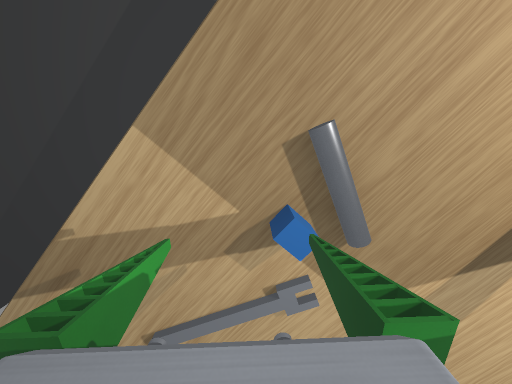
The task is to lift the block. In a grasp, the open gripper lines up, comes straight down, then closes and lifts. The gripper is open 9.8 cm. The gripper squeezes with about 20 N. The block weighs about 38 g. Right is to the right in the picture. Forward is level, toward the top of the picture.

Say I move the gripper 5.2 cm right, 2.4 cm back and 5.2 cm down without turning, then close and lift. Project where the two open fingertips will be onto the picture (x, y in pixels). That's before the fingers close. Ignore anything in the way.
(246, 236) and (343, 233)

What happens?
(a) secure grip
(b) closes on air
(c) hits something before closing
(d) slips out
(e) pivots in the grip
a
